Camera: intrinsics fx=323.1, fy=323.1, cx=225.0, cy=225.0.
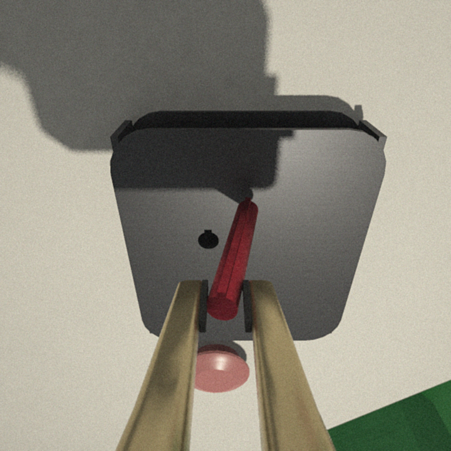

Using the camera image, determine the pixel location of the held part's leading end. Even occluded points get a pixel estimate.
[247, 209]
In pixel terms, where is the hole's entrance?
[208, 240]
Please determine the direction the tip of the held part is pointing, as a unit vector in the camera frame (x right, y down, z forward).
[0.18, -0.51, 0.84]
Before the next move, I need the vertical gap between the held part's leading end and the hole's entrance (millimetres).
8.9
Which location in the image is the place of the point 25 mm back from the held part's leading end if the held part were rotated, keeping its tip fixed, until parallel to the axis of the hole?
[251, 246]
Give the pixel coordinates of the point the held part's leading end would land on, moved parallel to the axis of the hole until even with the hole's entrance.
[246, 199]
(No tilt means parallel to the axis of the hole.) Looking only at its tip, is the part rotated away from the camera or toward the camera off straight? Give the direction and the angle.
Away from the camera, 2°
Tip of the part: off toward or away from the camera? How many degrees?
Away, 2°
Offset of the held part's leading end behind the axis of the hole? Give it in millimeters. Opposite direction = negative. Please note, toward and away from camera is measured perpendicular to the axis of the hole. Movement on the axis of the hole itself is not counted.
-22.2
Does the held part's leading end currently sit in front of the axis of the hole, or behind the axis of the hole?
in front
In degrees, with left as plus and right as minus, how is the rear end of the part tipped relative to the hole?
+11°
